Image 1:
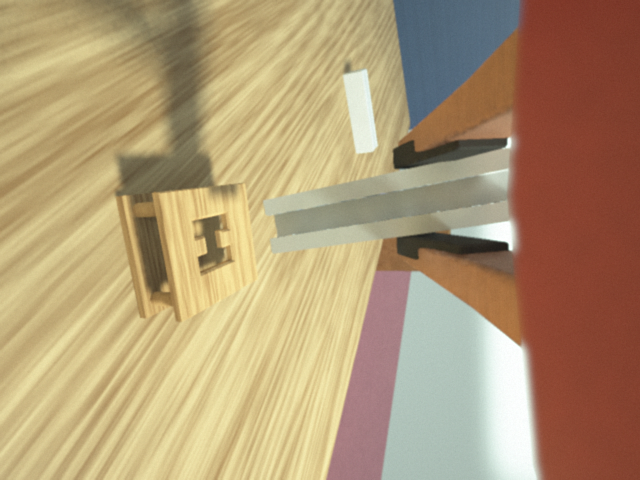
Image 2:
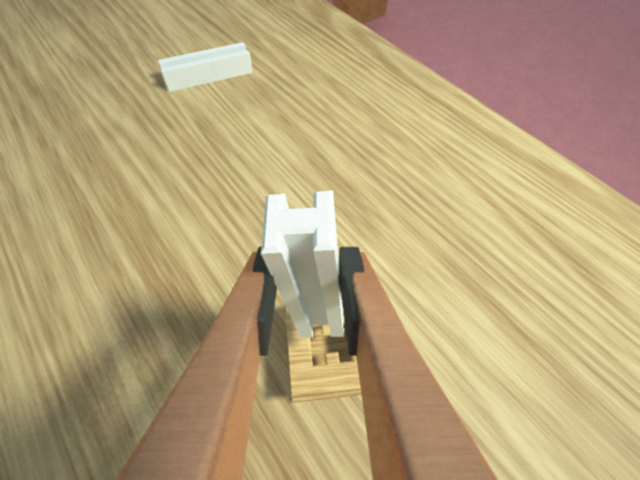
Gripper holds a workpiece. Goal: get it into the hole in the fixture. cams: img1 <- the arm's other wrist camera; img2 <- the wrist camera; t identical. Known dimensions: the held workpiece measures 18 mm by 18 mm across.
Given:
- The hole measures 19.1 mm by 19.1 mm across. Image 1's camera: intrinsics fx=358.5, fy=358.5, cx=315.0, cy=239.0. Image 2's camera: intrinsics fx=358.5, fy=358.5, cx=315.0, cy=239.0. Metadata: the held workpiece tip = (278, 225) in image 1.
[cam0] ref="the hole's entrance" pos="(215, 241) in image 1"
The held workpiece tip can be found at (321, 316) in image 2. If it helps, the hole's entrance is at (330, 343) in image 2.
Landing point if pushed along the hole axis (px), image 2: (320, 335)
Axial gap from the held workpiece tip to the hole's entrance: 25.8 mm
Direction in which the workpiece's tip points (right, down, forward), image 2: [0.10, 0.52, 0.85]
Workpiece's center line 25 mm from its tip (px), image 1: (344, 214)
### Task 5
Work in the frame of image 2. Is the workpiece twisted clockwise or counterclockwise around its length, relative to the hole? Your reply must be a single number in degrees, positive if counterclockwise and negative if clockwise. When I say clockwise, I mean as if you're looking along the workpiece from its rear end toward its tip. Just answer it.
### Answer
-6
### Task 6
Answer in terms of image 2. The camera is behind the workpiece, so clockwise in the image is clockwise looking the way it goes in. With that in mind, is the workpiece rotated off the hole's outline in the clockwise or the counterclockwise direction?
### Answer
It's rotated off in the clockwise direction.
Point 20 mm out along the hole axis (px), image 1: (260, 240)
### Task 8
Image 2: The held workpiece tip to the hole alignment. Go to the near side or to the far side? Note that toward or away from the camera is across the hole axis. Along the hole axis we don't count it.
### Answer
Near side
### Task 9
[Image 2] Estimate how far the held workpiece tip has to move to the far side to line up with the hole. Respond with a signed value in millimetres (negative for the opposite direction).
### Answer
-3.1
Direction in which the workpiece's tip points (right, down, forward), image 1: [-0.89, 0.13, 0.43]
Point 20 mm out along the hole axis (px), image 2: (332, 330)
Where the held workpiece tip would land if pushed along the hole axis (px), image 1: (220, 228)
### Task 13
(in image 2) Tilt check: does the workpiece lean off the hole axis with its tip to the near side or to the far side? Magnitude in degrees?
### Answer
2° to the far side
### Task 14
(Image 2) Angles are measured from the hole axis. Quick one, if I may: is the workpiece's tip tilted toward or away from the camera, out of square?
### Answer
Away
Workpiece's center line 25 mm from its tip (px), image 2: (316, 294)
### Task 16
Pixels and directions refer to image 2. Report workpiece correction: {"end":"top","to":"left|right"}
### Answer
{"end":"top","to":"right"}
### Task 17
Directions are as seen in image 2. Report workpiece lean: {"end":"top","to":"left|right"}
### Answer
{"end":"top","to":"left"}
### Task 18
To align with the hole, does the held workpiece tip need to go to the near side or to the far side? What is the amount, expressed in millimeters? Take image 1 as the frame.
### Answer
3.5 mm to the near side
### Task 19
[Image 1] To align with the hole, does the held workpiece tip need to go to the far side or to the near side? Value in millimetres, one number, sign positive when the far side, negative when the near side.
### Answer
-3.5
